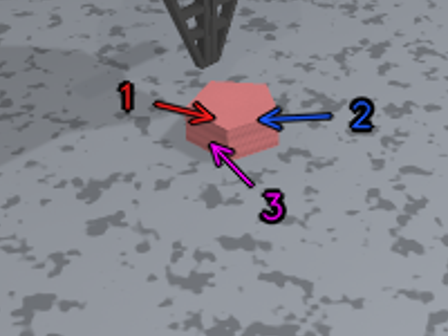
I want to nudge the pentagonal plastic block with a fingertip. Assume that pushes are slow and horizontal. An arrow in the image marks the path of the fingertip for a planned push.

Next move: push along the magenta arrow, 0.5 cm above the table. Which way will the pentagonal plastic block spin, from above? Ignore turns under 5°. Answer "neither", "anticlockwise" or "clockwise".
clockwise
